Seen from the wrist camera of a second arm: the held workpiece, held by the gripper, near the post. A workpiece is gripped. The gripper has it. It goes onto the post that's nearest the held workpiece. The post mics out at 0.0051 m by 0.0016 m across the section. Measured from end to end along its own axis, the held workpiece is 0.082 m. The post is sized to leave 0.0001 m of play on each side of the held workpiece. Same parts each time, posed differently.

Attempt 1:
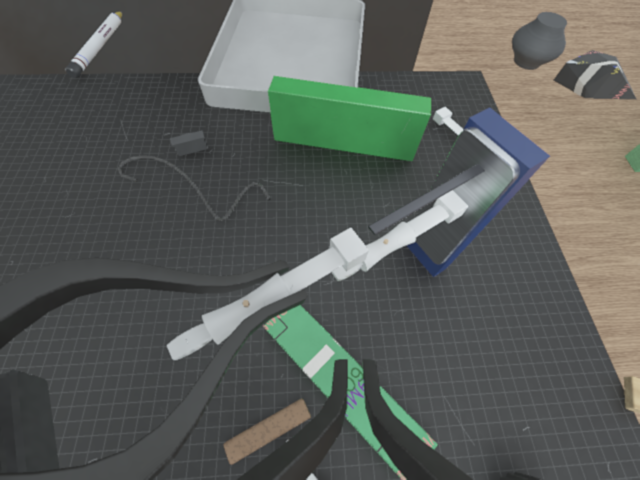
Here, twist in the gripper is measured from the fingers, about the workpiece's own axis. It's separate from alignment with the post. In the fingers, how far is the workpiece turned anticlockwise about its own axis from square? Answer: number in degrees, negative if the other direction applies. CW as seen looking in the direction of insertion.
0
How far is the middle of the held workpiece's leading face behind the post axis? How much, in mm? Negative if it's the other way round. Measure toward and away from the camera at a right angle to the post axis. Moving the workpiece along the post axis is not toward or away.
2.8
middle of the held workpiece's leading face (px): (358, 243)
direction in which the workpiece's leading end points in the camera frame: [0.84, -0.47, 0.27]

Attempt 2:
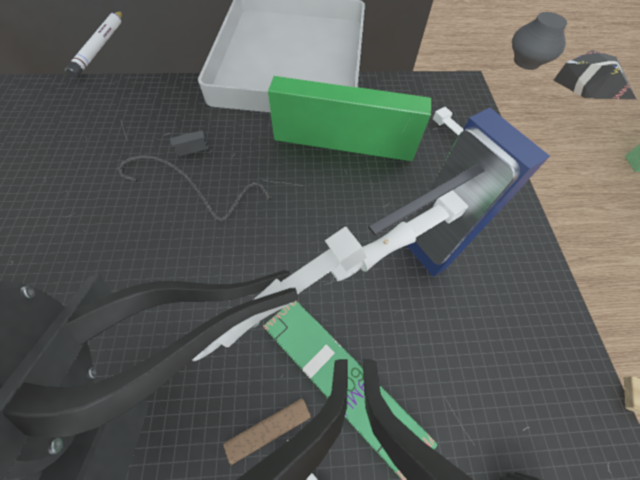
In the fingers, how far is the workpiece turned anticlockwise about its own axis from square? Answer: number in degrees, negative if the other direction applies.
-25
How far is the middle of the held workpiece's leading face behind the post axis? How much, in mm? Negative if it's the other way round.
-1.3
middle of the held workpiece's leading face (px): (356, 241)
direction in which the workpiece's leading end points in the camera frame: [0.83, -0.56, -0.01]
